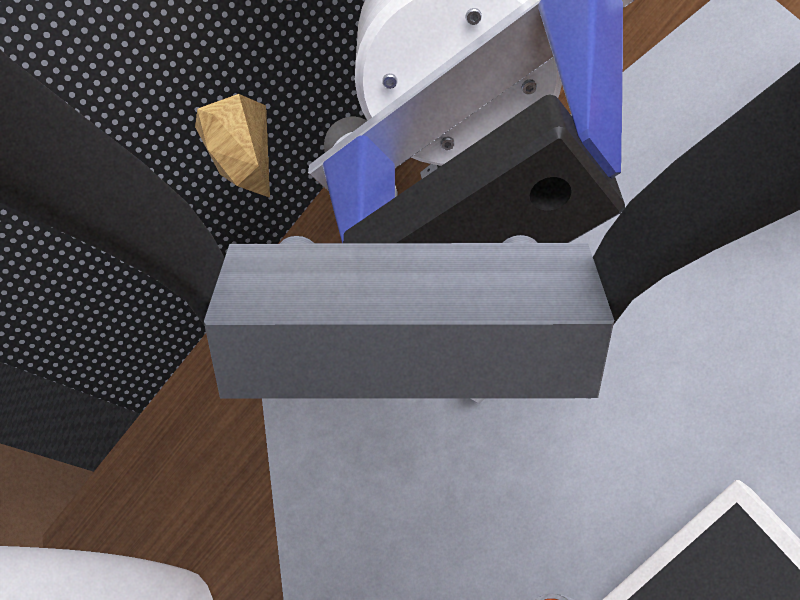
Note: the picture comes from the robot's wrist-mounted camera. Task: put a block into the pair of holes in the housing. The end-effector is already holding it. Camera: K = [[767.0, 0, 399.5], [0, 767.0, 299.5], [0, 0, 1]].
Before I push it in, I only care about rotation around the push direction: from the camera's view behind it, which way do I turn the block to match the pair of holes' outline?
Counterclockwise
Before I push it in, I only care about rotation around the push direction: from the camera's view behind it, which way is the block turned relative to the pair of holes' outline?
Clockwise
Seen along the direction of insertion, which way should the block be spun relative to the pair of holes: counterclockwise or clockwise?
It should be spun counterclockwise.
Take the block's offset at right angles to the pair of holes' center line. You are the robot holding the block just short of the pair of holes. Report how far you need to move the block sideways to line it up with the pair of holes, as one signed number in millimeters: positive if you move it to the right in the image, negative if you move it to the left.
+14.8 mm
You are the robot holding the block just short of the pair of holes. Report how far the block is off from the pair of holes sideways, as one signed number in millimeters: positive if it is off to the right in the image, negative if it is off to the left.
-14.8 mm
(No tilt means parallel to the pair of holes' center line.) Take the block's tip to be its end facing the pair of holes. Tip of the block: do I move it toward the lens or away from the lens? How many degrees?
Toward the lens, 7°
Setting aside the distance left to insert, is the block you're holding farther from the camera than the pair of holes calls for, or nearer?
Nearer
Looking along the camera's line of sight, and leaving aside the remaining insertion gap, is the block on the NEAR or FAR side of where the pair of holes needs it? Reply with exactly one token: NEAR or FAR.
NEAR
